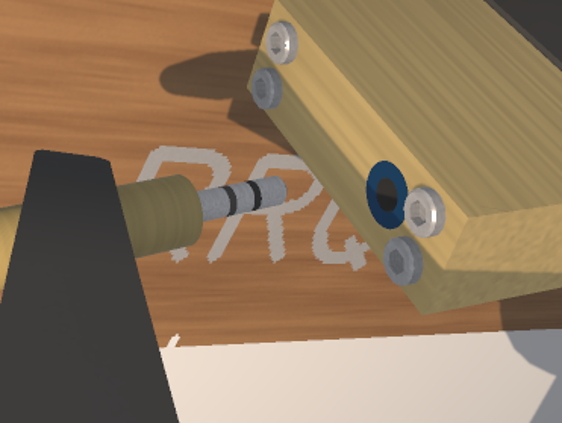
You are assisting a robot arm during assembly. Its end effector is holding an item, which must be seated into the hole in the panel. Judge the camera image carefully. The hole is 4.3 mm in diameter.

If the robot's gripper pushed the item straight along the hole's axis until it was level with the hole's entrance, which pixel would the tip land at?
(373, 178)
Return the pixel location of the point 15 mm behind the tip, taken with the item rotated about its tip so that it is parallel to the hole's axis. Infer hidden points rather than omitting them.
(168, 203)
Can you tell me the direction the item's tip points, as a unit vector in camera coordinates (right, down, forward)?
[0.80, -0.11, 0.59]
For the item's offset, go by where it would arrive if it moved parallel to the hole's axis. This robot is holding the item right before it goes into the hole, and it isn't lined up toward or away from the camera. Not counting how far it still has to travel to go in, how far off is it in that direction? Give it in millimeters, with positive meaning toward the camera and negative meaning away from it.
-2.2 mm
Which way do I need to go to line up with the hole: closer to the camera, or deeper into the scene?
Closer to the camera.
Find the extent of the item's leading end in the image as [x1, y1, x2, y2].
[274, 179, 287, 199]
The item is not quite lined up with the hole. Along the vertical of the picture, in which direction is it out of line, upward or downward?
Upward
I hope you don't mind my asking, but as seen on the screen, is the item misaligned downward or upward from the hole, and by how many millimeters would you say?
Upward, 2.3 mm
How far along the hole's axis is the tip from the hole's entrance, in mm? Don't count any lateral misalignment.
13.8 mm
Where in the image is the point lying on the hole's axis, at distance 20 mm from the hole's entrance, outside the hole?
(247, 213)
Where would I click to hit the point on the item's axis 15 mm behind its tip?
(174, 211)
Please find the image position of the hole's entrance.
(387, 194)
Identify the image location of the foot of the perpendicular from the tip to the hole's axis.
(293, 207)
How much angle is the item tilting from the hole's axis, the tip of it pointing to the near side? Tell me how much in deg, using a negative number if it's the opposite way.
-5
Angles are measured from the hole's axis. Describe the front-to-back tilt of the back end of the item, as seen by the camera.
Leaning toward the camera
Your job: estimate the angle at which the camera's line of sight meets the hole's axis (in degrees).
53 degrees
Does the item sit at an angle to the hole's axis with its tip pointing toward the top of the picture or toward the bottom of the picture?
up
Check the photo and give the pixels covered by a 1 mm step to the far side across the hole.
5.0
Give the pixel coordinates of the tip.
(280, 189)
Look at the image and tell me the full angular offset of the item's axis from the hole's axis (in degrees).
6 degrees
